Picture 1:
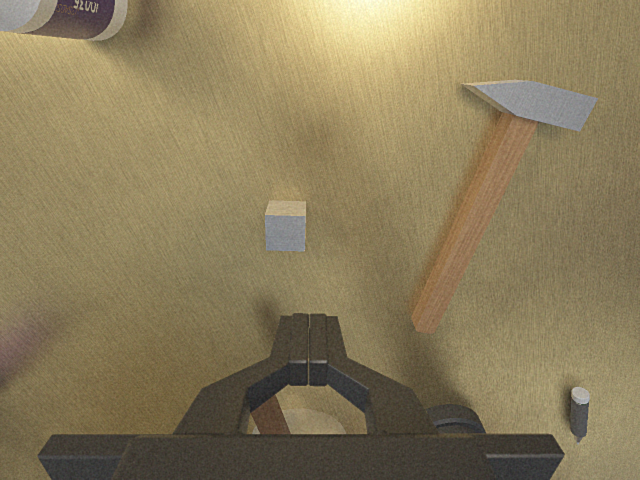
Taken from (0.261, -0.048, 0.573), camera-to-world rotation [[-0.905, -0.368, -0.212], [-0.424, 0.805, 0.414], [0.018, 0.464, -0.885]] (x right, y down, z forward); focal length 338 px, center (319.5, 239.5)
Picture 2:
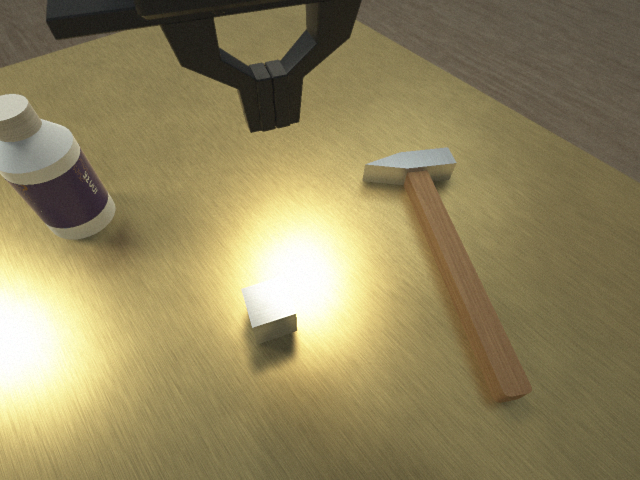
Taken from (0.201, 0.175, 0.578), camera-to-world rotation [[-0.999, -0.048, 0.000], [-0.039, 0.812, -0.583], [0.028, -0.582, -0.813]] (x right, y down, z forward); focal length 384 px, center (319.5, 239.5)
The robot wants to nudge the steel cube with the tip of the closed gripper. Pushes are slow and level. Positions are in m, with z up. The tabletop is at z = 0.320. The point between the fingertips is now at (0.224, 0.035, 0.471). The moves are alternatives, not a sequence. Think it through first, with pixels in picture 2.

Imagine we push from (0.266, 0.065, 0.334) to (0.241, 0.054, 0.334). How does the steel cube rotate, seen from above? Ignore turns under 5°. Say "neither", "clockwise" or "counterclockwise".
Center of mass: (270, 310)
Path: (220, 311) to (258, 299)
Looking along the push, its line passes 0.011 m left of the center of mass.
Pushing on the left turns it clockwise.
Answer: clockwise

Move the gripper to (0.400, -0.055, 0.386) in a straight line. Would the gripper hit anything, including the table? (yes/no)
Path of the gripper's tip: (272, 121) to (62, 128)
Height above the table: 0.151 m to 0.066 m
After 0.182 m, a finger hits the bottle at (27, 103).
Answer: yes

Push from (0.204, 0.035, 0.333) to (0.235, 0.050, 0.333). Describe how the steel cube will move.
Center of mass: (270, 310)
Path: (313, 279) to (268, 295)
Looking along the push, its line passes 0.012 m right of the center of mass.
Pushing on the right turns it counterclockwise.
Answer: It slides, and turns counterclockwise by about 55° (seen from above).

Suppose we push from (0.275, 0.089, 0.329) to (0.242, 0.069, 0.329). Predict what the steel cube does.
Center of mass: (270, 310)
Path: (202, 348) to (255, 322)
Looking along the push, its line passes 0.001 m right of the center of mass.
That leaves almost no lever to turn it.
Answer: It slides along with almost no turn.

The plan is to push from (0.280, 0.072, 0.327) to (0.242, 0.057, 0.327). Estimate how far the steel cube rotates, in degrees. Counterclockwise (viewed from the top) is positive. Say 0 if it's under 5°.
Center of mass: (270, 310)
Path: (200, 325) to (258, 307)
Looking along the push, its line passes 0.008 m left of the center of mass.
Pushing on the left turns it clockwise.
Answer: -37
